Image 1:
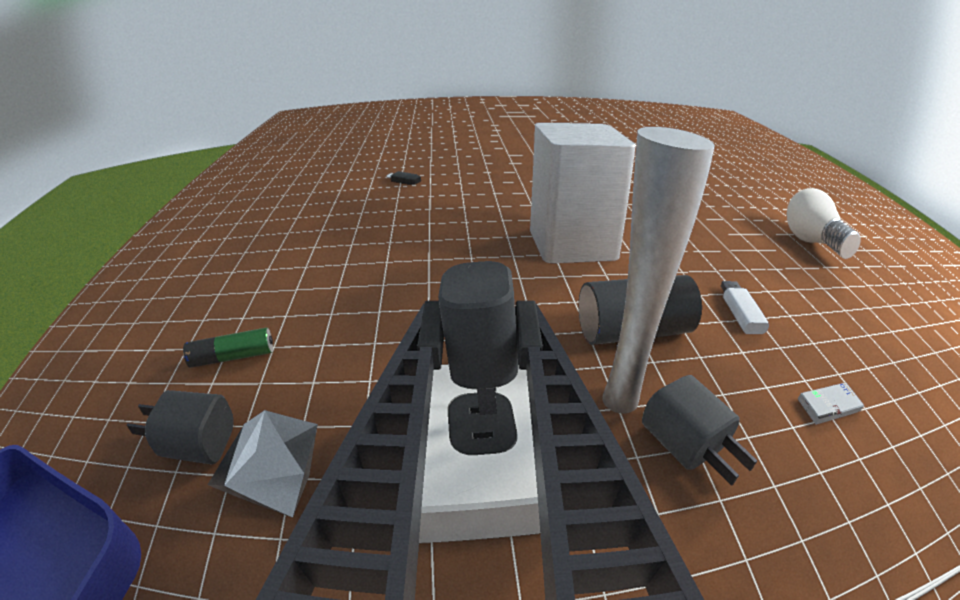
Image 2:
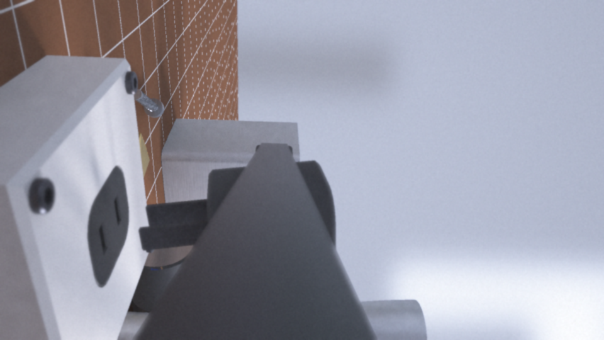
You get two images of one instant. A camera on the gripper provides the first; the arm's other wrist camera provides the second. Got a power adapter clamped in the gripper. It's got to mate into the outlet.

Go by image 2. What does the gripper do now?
Swing the power adapter's back end 7 deg down in the image and 2 deg closer to the camera, pivoting on its tip. Roll it 6 deg counterclockwise, as seen from its back end. Move the power adapter 0.6 mm up in the image and 3.9 mm closer to the camera. Then guide it straight in.

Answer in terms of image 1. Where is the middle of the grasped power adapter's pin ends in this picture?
(488, 402)

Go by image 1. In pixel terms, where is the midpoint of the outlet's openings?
(481, 421)

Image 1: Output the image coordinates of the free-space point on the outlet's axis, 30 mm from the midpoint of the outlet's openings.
(481, 363)

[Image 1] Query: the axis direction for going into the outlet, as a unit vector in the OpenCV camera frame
[0.00, 0.82, 0.57]

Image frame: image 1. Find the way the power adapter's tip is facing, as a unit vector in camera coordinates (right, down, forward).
[0.09, 0.87, 0.48]

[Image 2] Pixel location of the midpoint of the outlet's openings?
(110, 223)

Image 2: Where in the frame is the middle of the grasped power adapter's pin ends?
(143, 226)

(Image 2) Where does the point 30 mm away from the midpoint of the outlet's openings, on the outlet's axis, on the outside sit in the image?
(225, 226)

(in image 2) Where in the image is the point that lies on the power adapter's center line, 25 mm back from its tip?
(235, 217)

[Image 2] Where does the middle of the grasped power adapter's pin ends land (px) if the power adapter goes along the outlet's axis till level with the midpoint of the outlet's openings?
(115, 226)

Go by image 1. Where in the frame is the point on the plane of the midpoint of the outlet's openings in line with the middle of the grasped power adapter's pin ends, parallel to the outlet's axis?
(488, 415)
